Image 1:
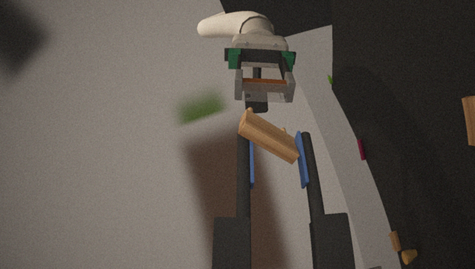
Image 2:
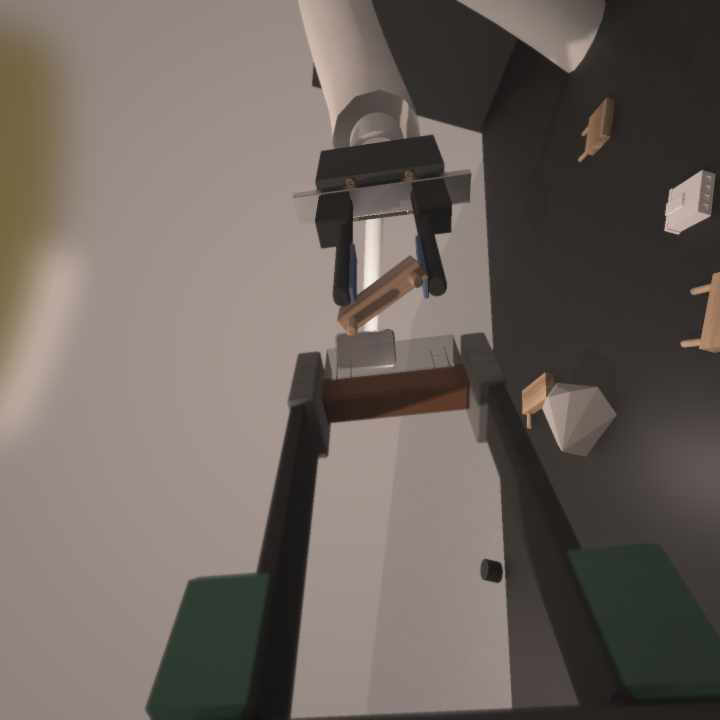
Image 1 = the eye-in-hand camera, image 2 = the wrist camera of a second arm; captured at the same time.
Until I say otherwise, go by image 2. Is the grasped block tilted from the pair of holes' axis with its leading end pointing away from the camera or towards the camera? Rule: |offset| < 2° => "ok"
Towards
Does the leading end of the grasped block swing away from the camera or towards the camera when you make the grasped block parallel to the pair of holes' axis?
Away
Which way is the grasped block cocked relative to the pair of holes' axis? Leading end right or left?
Right
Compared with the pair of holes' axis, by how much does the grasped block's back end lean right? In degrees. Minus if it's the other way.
-2
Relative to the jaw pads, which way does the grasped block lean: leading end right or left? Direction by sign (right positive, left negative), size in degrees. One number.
4
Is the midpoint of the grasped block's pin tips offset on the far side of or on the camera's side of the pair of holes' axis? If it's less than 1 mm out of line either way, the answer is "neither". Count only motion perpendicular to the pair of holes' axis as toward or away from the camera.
Camera's side
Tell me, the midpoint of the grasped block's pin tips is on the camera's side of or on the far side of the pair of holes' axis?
Camera's side
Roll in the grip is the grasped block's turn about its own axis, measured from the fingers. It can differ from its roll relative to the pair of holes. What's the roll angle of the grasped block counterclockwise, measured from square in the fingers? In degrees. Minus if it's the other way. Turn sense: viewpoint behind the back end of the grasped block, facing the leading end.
-30
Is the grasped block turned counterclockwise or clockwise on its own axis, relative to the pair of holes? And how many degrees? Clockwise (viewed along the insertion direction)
29° clockwise
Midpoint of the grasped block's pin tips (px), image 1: x=266, y=119
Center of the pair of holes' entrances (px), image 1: x=265, y=97
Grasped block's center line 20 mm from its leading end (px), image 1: x=268, y=131
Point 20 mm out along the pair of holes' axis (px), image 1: x=267, y=110
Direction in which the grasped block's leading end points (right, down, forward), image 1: [0.06, -0.46, 0.89]
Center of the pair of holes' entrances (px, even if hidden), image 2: x=390, y=354
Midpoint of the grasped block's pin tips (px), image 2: x=384, y=307
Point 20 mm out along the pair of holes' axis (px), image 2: x=387, y=323
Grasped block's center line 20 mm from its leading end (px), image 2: x=381, y=297
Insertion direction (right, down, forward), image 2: [0.00, 0.57, -0.82]
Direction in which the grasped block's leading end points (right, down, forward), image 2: [0.00, 0.33, -0.94]
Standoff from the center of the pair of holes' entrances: 26 mm
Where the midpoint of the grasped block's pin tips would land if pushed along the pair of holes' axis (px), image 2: x=388, y=345
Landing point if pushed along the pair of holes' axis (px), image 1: x=264, y=100
